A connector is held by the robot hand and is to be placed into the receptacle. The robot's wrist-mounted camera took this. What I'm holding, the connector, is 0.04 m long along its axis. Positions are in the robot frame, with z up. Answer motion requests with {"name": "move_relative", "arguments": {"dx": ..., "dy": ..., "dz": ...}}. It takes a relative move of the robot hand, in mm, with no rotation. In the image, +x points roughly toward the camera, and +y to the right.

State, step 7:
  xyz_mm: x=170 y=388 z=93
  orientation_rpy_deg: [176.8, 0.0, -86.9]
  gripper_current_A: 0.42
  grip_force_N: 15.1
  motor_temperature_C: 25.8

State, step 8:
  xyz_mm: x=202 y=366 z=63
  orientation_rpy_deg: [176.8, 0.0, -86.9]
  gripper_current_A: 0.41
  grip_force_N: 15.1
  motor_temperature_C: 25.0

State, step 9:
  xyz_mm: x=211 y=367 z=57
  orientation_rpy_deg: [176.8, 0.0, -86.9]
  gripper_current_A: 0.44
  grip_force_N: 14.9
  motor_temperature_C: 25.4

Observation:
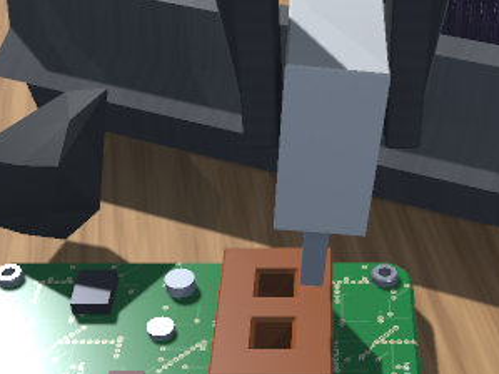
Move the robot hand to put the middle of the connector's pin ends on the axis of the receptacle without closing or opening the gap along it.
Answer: {"name": "move_relative", "arguments": {"dx": 5, "dy": -6, "dz": 0}}
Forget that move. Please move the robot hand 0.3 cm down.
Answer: {"name": "move_relative", "arguments": {"dx": 0, "dy": 0, "dz": -3}}
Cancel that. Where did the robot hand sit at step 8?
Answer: x=202 y=366 z=63
